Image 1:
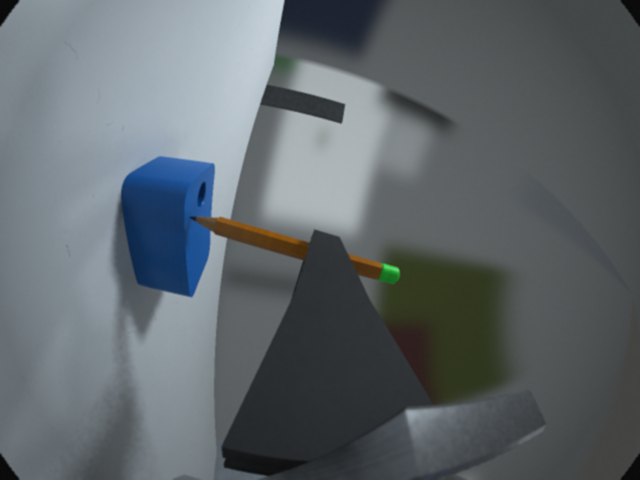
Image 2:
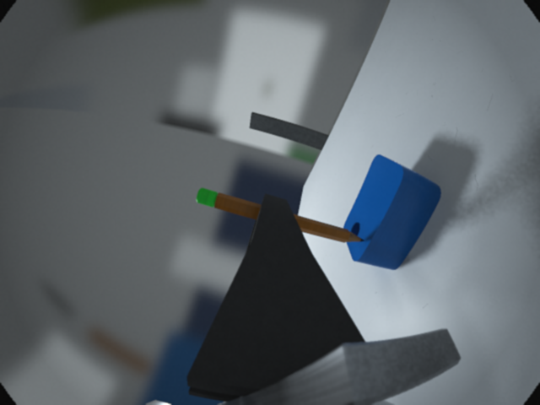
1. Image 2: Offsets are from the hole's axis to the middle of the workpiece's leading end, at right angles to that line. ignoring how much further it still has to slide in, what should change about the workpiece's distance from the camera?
make it farther
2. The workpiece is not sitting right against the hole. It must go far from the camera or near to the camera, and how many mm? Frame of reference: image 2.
Far from the camera, by 19.7 mm.
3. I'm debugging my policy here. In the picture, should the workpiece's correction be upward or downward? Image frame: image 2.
Upward
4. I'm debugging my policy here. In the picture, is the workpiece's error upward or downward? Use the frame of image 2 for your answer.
Downward
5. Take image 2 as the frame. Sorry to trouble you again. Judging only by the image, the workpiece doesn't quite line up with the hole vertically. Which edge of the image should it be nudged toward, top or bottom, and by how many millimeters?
Top, 5.3 mm
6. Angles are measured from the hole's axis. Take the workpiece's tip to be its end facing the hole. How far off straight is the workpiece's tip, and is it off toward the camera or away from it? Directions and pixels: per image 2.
8°, away from the camera
